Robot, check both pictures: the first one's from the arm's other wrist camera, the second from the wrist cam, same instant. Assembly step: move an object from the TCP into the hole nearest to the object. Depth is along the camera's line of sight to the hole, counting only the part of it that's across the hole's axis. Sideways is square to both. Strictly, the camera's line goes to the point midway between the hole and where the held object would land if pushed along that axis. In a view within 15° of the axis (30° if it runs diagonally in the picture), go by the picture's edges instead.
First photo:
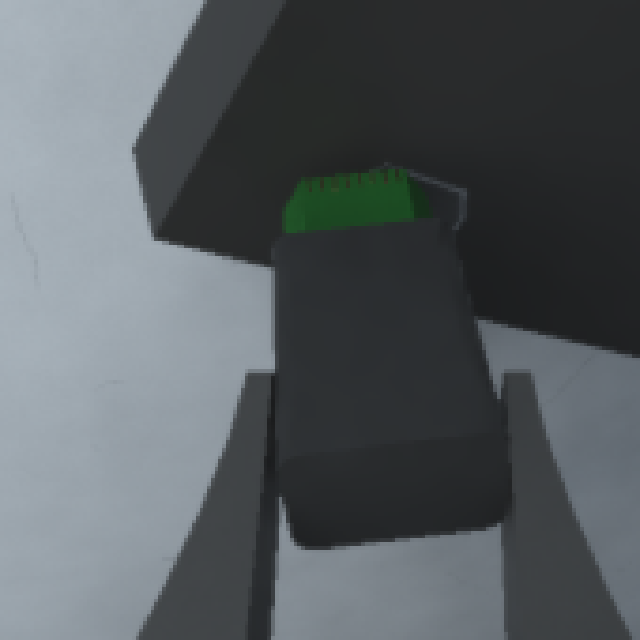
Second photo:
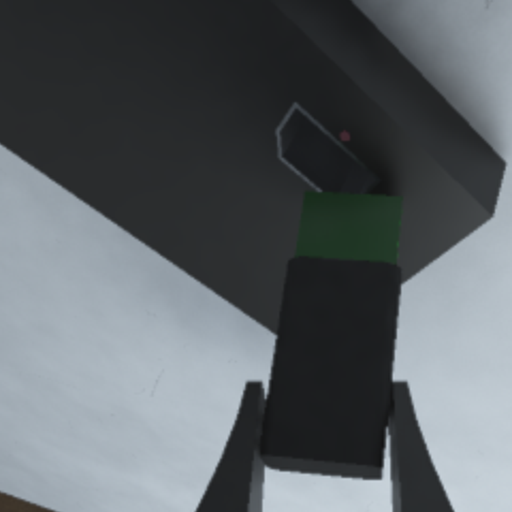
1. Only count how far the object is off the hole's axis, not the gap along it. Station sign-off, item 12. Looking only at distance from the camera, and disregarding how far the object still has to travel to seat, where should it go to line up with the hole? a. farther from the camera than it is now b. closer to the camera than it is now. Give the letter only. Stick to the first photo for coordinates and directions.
a

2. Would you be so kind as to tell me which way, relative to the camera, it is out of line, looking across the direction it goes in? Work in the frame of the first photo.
Toward the camera

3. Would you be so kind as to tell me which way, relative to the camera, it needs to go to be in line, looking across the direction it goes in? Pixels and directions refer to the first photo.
Away from the camera

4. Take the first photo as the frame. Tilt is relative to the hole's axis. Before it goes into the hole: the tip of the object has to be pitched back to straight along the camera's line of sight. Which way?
Toward the lens

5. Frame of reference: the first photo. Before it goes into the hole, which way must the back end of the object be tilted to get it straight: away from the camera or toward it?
The back end must be tilted 18° away from the camera.

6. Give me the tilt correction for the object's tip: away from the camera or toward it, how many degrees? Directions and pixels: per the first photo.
Toward the camera, 18°

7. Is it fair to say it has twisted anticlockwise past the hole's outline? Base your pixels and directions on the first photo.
Yes

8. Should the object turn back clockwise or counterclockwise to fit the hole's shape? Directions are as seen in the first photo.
clockwise

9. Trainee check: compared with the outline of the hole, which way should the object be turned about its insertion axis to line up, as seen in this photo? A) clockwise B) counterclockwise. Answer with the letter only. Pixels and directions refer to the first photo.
A

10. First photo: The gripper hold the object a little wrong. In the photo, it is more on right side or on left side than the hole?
Left side

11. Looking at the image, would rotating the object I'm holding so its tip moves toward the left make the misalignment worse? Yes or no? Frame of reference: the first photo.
No

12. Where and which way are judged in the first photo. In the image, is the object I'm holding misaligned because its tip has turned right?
Yes

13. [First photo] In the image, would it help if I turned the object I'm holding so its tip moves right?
No
